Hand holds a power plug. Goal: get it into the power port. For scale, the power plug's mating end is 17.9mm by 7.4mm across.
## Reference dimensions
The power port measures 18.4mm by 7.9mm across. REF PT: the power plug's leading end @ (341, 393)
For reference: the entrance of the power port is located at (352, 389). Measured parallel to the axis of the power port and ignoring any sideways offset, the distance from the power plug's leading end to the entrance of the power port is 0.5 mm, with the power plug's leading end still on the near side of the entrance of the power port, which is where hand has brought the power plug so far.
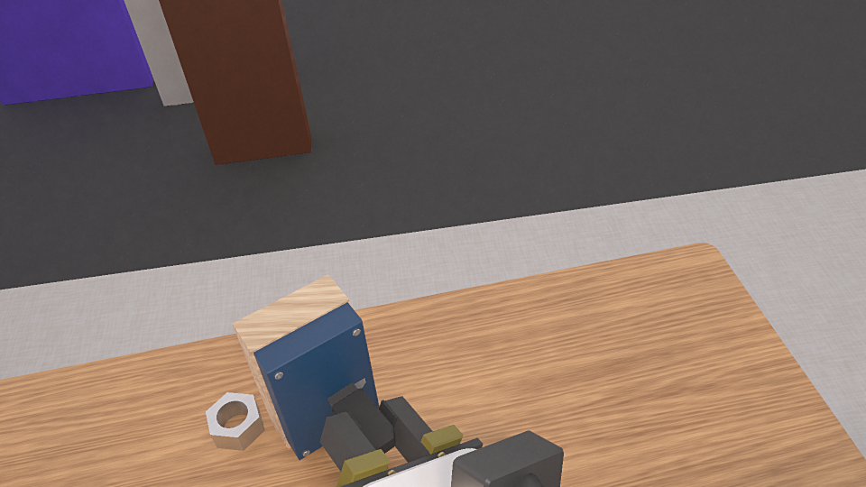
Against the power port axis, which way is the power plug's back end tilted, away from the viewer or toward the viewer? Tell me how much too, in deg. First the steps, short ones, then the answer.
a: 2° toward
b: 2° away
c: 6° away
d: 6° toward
If it were straight, the power plug would be seen about 57° from end-on
It's seen about 55° from end-on
Its back end leans 57 - 55 = 2° toward the viewer, so its leading end points away from the viewer
Answer: a

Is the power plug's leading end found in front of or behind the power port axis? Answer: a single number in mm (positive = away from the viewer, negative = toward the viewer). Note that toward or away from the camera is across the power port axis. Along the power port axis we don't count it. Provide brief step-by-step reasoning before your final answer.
Leading end at (341, 393), power port at (352, 389)
Gap along the axis ≈ 0.5 mm
Pushed straight in, it lands at (340, 393)
Its miss has a component of 4.3 px toward the viewer
Scale that way ≈ 0.9 px/mm
Offset = 4.3 / 0.9 = 4.8 mm
Answer: -4.8

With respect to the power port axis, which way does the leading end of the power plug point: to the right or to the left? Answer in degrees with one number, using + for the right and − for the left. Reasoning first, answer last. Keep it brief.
Leading end at (341, 393)
30 mm back along its center line: (367, 426)
If it were straight, that would be at (366, 428)
The difference has a component of 1.7 px to the right
At about 1.77 px/mm, that's 1.7 / 1.77 = 1.0 mm
Its back end leans asin(1.0 / 30) = 2° that way, so its leading end points to the left
Answer: -2

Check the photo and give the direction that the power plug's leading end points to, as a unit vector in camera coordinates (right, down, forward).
[-0.58, -0.51, 0.63]
